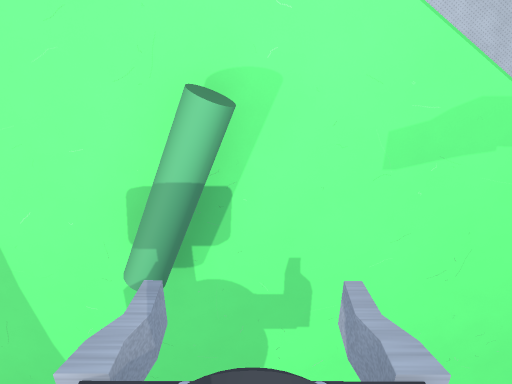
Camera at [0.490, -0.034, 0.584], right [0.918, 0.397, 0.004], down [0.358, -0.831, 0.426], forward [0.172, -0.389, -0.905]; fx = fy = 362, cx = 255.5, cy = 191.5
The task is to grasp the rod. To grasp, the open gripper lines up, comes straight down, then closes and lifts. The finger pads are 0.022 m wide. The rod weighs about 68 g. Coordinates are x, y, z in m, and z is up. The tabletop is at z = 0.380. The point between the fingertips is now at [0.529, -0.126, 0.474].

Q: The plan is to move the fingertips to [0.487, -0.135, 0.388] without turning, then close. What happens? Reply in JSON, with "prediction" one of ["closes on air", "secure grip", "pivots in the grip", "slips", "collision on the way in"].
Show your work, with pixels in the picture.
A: Open fingertips: [124, 192] and [240, 192]
Their height above the table: 0.008 m
Way in: clear.
The fingers overlap it by 0.019 m from their tips.
Width at the pads: 0.037 m
Once gripped, the pads press on it head-on.
Weight: about 68 g
Center of mass: [174, 197], 0.000 m horizontally from the middle of where it's gripped
The pads can hold that.
Answer: {"prediction": "secure grip"}
